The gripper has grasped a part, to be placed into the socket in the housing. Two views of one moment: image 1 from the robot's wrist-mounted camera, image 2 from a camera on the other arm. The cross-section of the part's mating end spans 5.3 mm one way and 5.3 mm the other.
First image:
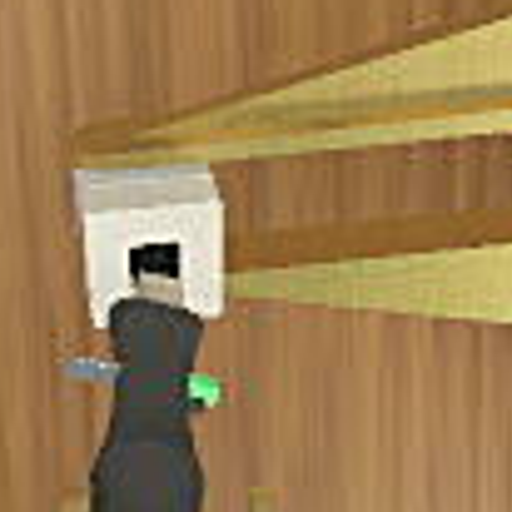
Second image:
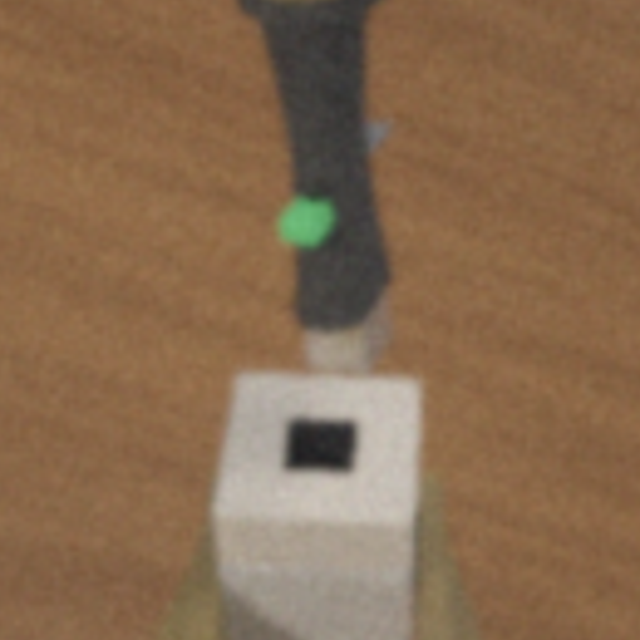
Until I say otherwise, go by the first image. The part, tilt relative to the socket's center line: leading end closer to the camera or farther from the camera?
Closer
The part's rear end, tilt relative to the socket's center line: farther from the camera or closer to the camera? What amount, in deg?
Farther, 3°
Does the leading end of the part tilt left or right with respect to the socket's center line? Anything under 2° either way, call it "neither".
Right
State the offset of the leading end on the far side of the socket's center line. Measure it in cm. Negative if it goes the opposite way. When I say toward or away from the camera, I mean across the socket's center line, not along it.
-0.3
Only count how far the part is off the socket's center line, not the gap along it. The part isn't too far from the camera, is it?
No, it isn't.
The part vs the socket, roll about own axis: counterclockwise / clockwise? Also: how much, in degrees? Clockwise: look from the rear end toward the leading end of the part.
Clockwise, 17°
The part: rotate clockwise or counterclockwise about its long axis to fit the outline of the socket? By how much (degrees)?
Counterclockwise, 17°
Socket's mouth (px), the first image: x=155, y=265
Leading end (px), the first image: x=157, y=293
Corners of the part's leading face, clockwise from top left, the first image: x=140, y=270, x=185, y=280, x=173, y=315, x=129, y=305
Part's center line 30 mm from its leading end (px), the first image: x=148, y=478
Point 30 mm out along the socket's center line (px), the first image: x=193, y=412
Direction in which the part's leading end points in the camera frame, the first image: [0.02, -0.61, 0.79]
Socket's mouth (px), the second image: x=321, y=445
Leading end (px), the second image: x=350, y=352
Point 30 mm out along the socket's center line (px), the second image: x=312, y=160
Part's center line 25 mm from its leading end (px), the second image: x=321, y=64
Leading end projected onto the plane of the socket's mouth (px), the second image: x=351, y=437
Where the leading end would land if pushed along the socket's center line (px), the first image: x=146, y=249
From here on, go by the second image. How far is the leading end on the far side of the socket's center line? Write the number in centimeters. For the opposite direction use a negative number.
0.1
